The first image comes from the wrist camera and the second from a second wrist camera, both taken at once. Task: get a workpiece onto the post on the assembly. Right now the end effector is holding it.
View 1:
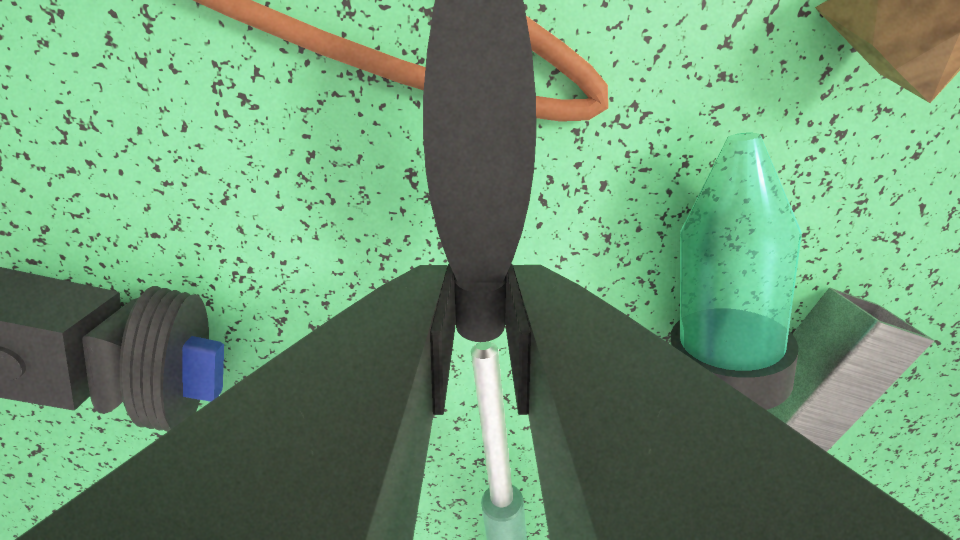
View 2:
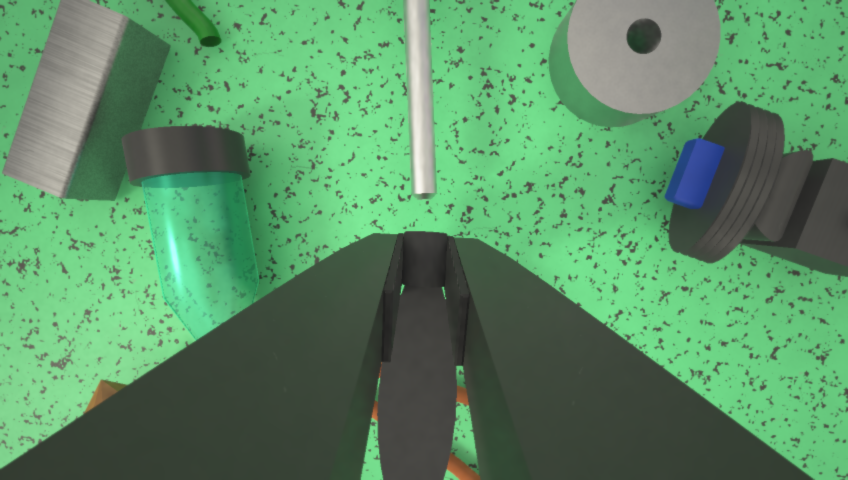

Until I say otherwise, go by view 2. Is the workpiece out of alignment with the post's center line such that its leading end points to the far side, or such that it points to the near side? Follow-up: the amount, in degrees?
6° to the far side
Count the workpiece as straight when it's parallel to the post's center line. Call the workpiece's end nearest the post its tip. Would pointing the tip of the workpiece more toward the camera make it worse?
No
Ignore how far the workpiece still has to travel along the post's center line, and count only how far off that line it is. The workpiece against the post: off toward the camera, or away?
toward the camera
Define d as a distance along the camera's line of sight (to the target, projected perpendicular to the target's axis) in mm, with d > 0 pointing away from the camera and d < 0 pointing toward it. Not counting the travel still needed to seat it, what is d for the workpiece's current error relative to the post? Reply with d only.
-5.0
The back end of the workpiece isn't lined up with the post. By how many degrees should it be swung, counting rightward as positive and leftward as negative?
+5°
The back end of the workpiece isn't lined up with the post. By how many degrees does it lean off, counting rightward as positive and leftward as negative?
-5°
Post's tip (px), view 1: (483, 345)
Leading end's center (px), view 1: (480, 326)
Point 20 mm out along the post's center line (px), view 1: (476, 280)
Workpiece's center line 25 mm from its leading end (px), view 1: (480, 238)
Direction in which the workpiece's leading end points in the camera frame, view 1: [0.00, 0.84, 0.54]
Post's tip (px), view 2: (424, 199)
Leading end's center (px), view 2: (426, 232)
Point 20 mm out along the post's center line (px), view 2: (427, 267)
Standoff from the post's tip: 9.4 mm
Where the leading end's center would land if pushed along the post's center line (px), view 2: (424, 198)
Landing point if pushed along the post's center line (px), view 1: (484, 356)
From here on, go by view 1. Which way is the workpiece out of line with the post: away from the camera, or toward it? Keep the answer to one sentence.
It is out of line toward the camera.
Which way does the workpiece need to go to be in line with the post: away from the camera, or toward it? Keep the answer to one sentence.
It needs to go away from the camera.
